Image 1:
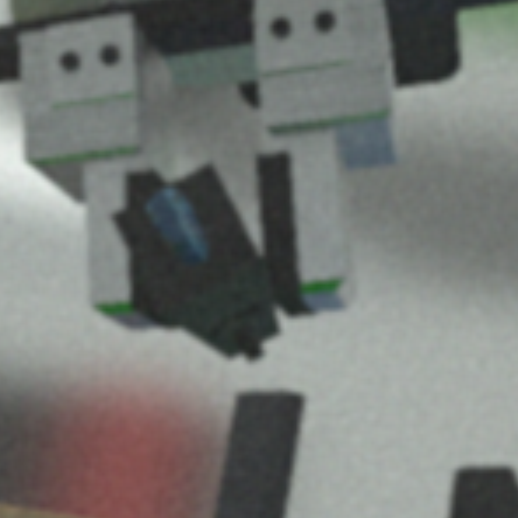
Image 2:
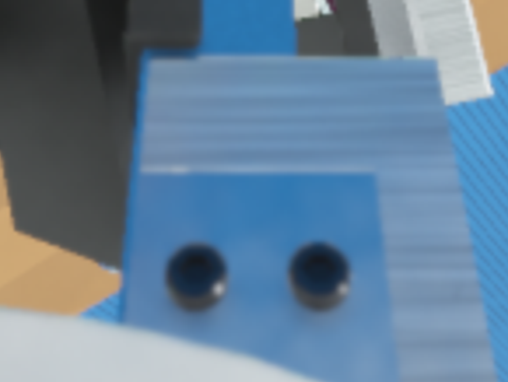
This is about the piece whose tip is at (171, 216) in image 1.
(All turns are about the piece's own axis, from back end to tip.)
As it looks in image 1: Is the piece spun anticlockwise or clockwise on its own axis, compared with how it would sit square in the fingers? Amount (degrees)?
anticlockwise, 23°

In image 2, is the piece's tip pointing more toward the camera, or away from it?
away

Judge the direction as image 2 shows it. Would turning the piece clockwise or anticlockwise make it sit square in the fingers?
anticlockwise
